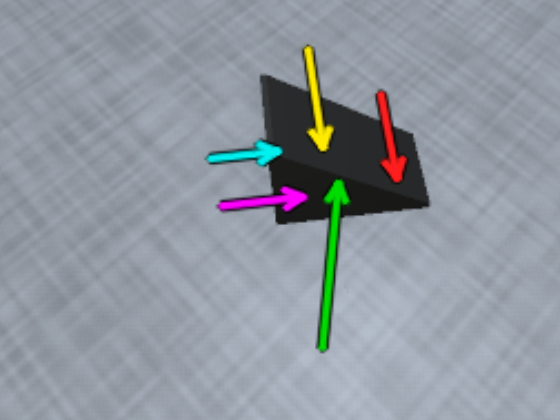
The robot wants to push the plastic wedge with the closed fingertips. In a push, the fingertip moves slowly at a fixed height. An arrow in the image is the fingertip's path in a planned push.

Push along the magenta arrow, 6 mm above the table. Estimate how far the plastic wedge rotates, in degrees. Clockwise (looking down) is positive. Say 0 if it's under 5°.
-19
